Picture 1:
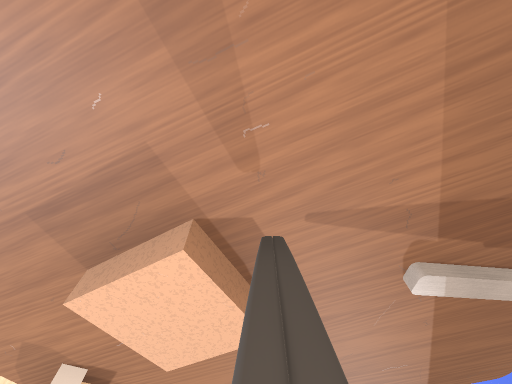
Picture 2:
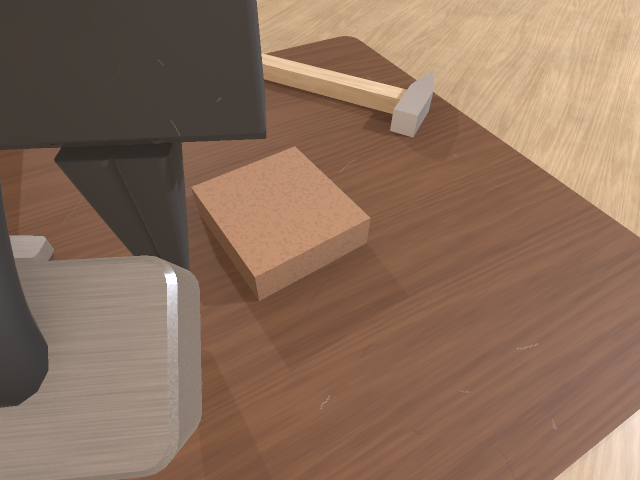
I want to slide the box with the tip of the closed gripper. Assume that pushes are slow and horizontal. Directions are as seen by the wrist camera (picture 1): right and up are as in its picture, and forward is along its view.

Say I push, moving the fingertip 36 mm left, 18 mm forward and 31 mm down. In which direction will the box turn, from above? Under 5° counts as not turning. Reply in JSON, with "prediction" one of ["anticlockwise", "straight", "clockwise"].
{"prediction": "straight"}

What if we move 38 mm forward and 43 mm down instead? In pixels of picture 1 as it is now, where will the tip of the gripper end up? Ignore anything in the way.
[268, 295]

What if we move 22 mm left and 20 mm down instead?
[226, 280]

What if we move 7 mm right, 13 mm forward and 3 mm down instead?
[283, 240]
